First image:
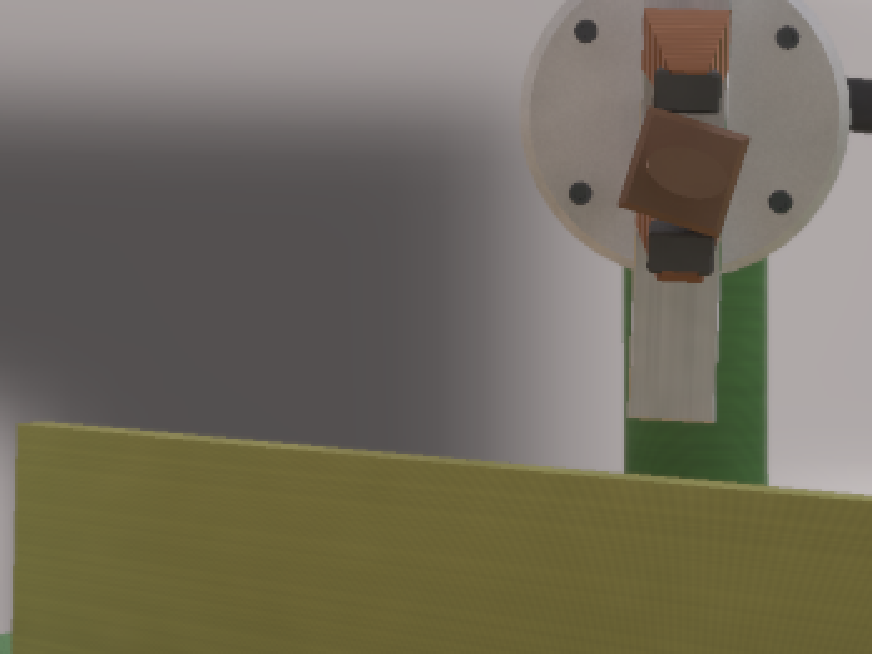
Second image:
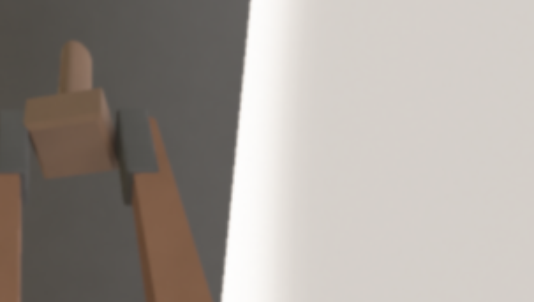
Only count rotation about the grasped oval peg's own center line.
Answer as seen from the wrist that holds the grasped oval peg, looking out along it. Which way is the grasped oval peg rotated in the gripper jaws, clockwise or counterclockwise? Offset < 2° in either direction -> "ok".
counterclockwise
